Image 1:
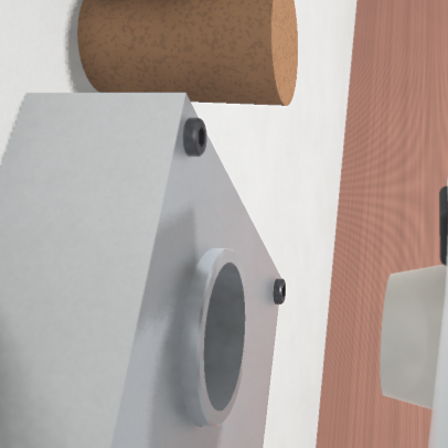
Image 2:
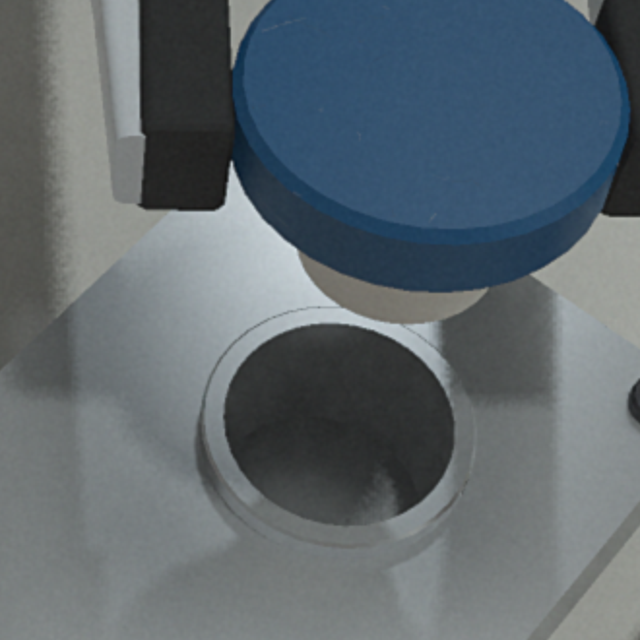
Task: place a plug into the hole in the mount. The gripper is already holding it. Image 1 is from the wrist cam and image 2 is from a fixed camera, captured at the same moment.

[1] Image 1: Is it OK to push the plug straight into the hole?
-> Not yet. Swing the plug's tail end 3 deg toward the top of the picture and 3 deg to the far side, pivoting on its leading end. Shift the plug 5 mm to the far side. Then guide it straight in.
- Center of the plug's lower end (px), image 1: [387, 333]
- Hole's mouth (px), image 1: [226, 334]
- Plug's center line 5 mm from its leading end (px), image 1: [415, 334]
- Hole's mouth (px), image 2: [339, 421]
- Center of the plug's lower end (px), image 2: [397, 241]
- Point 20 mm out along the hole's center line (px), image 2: [363, 331]
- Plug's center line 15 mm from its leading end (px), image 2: [417, 147]
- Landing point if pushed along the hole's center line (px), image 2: [356, 388]
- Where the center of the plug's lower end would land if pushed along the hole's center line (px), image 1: [218, 333]
